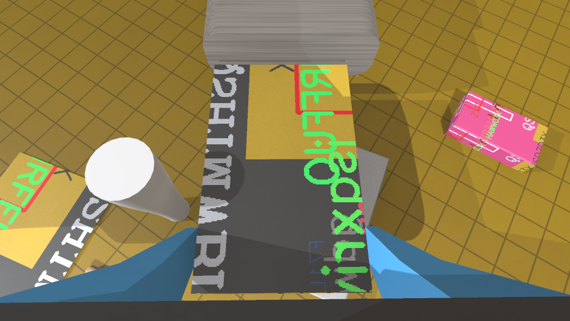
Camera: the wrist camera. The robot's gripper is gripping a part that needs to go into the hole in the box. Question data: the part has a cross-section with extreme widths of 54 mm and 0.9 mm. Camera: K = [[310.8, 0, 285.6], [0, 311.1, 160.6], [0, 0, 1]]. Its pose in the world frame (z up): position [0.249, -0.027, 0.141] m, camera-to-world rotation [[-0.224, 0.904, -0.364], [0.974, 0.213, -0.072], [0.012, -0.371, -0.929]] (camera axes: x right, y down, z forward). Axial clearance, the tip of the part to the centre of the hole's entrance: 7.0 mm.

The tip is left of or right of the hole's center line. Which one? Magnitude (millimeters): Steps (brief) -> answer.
Tip at [281, 65], hole at [282, 60]
Gap along the axis ≈ 7.0 mm
Pushed straight in, it lands at [280, 51]
Its miss has a component of 1.2 px left
Scale that way ≈ 2.34 px/mm
Offset = 1.2 / 2.34 = 0.5 mm
=> left, 0.5 mm
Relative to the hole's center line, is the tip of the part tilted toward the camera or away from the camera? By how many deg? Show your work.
If it were straight, the part would be seen about 51° from end-on
It's seen about 49° from end-on
Its rear end leans 51 - 49 = 2° toward the camera, so its tip points away from the camera
=> away, 2°
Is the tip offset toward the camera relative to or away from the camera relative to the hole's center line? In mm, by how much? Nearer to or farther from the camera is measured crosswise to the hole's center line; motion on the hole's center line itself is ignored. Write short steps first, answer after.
Tip at [281, 65], hole at [282, 60]
Gap along the axis ≈ 7.0 mm
Pushed straight in, it lands at [280, 51]
Its miss has a component of 9.4 px toward the camera
Scale that way ≈ 1.6 px/mm
Offset = 9.4 / 1.6 = 5.9 mm
=> toward, 5.9 mm
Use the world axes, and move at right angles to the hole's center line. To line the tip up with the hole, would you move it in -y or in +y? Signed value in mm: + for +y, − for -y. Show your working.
Move right ≈ 0.5 mm, along [-0.23, 0.97, 0.00]
Move away from the camera ≈ 5.8 mm, along [0.00, 0.00, -1.00]
y: 0.5 × 0.97 + 5.8 × 0.0 = 0.5 mm
=> 0.5
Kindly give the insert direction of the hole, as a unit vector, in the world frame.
[-0.97, -0.23, 0.00]
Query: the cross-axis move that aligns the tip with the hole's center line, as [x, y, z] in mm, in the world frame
[-0.1, 0.5, -5.8]
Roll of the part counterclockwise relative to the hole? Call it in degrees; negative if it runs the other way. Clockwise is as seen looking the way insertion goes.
0
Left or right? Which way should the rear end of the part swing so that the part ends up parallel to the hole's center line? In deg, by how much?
0°
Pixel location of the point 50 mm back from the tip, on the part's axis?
[281, 179]
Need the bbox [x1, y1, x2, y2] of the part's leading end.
[218, 64, 343, 65]
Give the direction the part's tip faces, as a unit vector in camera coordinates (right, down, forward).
[-0.01, -0.92, 0.40]
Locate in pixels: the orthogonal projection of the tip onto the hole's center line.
[282, 74]
